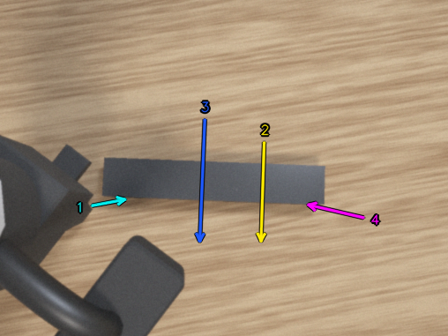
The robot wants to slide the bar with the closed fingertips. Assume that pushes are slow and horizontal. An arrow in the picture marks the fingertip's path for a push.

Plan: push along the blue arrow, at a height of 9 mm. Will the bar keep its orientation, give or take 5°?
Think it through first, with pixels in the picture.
The push goes from (204, 119) to (199, 240).
In the picture, it goes mostly down.
The center of mass is at (213, 182).
The push's line passes left of the center of mass.
Pushing down, left of the center of mass, turns it counterclockwise.
Answer: No
